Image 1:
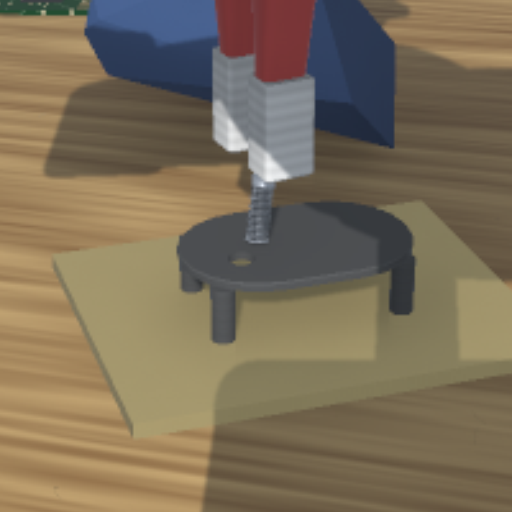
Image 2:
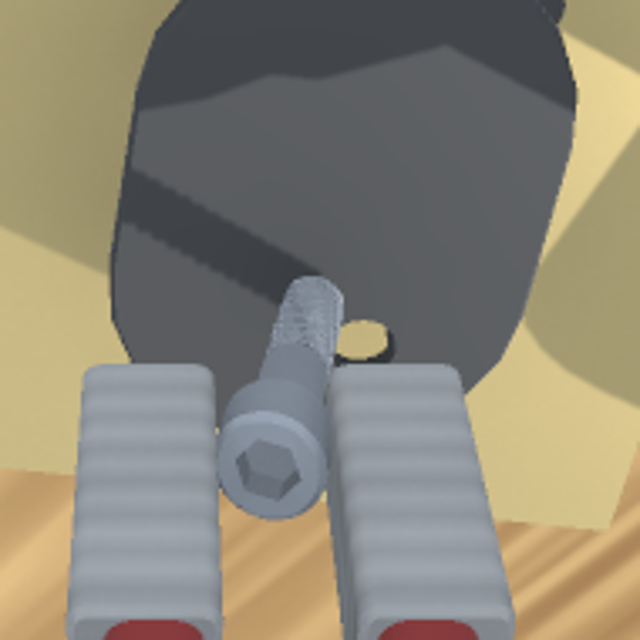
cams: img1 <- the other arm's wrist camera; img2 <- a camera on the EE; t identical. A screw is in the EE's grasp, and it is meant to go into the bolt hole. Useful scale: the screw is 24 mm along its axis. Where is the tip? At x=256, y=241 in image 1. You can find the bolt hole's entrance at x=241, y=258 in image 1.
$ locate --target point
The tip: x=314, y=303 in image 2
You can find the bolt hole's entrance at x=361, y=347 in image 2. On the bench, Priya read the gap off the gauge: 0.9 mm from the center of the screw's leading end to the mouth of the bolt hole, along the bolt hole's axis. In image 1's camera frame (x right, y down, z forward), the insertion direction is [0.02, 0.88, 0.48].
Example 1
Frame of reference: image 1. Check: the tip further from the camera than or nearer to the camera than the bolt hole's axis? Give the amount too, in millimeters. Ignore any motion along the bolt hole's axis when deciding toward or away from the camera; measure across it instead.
further, 6.1 mm
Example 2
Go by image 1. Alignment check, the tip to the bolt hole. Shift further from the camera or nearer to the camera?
nearer
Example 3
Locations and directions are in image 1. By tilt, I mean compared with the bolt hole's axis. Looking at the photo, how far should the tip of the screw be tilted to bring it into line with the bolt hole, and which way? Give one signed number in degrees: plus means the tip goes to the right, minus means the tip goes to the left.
7°
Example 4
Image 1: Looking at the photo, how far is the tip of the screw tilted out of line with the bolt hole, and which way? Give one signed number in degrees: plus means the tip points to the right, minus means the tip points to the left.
-7°
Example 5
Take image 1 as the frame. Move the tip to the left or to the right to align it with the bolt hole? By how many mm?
left, 3.0 mm
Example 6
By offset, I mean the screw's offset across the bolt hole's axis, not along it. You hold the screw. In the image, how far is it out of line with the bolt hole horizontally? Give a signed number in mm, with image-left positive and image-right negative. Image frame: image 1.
-3.0 mm
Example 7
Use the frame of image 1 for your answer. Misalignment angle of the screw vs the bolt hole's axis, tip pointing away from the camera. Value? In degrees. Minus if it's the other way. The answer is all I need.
-18
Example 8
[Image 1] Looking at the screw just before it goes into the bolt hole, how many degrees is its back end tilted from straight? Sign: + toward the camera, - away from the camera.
-18°
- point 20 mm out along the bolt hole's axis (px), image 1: x=240, y=167
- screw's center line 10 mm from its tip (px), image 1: x=262, y=193
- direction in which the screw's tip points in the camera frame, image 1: [-0.11, 0.97, 0.20]
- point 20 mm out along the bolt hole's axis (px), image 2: x=393, y=546
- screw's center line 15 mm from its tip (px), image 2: x=288, y=397
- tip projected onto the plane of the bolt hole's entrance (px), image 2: x=313, y=295
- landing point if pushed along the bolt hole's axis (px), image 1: x=256, y=245
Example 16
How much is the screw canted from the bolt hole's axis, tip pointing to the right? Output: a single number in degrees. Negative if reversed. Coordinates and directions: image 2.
10
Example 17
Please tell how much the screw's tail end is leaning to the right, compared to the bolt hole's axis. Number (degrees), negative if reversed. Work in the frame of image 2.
-10
